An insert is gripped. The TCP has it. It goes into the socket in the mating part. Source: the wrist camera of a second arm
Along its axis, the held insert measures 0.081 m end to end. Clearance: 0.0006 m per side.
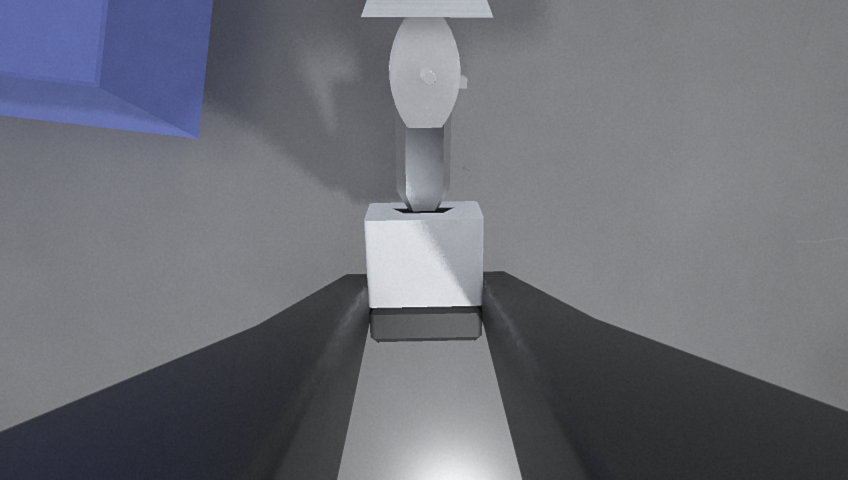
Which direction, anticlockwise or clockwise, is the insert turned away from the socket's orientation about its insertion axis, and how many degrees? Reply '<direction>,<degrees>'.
anticlockwise,4.6

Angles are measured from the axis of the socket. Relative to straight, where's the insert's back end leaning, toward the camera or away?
It's leaning toward the camera.
